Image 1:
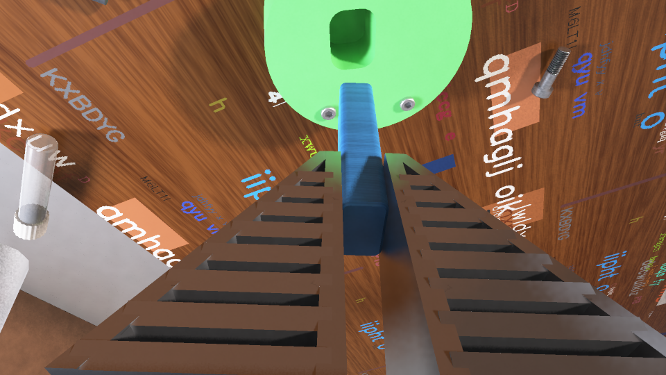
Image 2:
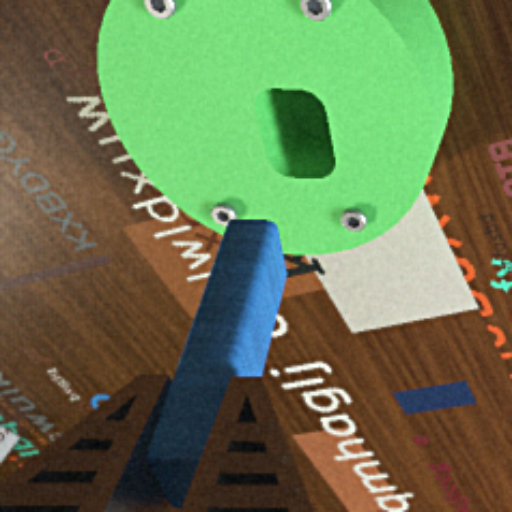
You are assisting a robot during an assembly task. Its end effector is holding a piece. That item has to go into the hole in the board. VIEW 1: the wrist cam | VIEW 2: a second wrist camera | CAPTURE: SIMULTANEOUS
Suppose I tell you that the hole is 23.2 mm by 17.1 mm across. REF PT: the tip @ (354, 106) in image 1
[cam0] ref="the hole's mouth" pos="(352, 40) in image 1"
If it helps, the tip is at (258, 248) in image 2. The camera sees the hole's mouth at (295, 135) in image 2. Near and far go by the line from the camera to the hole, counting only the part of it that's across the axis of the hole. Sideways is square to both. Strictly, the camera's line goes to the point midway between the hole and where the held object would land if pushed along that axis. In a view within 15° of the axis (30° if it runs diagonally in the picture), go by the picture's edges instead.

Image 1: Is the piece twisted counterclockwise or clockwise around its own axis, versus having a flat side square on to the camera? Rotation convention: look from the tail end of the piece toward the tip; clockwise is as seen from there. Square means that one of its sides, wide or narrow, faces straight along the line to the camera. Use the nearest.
Clockwise
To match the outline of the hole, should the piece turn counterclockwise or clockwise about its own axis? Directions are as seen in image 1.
Counterclockwise
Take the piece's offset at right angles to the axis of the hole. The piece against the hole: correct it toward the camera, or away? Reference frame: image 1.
away
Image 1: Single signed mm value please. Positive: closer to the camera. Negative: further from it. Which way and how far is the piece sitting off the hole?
3
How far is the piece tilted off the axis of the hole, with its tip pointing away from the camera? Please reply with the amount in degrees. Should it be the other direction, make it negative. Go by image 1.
8
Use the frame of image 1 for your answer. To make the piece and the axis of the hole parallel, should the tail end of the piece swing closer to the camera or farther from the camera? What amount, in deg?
Farther, 8°
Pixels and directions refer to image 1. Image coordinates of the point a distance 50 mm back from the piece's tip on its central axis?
(361, 228)
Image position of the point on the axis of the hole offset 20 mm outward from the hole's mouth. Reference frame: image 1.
(362, 68)
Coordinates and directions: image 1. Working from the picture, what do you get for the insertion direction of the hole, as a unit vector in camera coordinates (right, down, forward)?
[-0.12, -0.72, 0.68]
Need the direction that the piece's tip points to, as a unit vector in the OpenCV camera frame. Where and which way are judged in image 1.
[0.02, -0.65, 0.76]
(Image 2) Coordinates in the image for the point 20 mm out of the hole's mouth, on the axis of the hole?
(266, 179)
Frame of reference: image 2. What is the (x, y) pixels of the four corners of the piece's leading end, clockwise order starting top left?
(229, 219), (274, 220), (285, 274), (244, 273)
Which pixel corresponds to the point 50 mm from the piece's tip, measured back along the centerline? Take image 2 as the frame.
(190, 478)
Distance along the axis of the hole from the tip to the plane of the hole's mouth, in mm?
42 mm
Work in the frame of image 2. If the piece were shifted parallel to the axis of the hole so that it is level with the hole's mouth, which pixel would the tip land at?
(323, 142)
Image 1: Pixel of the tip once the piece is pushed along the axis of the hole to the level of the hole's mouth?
(335, 38)
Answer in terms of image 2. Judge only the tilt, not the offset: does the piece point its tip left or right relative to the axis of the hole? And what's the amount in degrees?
Left, 10°
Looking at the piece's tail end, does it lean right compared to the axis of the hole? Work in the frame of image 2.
Yes
